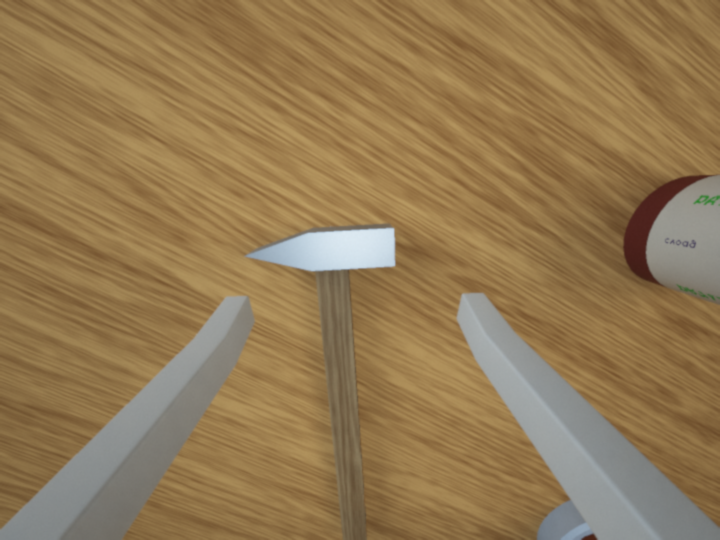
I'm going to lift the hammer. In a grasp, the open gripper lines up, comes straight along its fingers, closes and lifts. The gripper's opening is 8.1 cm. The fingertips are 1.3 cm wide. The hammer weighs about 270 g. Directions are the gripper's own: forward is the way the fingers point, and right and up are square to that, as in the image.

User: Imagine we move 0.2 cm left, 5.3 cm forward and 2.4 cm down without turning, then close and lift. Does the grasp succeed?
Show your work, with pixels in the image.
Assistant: Open fingertips: [283, 283] and [420, 282]
Their height above the table: 1.4 cm
Way in: clear.
The fingers overlap it by 0.4 cm from their tips.
Width at the pads: 1.8 cm
Once gripped, the pads press on it head-on.
Weight: about 270 g
Center of mass: [337, 280]
The pads can hold that.
Answer: Yes

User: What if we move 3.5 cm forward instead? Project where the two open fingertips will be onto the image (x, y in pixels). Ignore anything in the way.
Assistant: [273, 264] and [436, 262]

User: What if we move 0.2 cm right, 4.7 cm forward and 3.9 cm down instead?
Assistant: [292, 311] and [427, 309]

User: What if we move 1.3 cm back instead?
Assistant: [240, 334] and [470, 330]

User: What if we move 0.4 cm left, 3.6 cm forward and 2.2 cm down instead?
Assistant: [271, 298] and [423, 296]
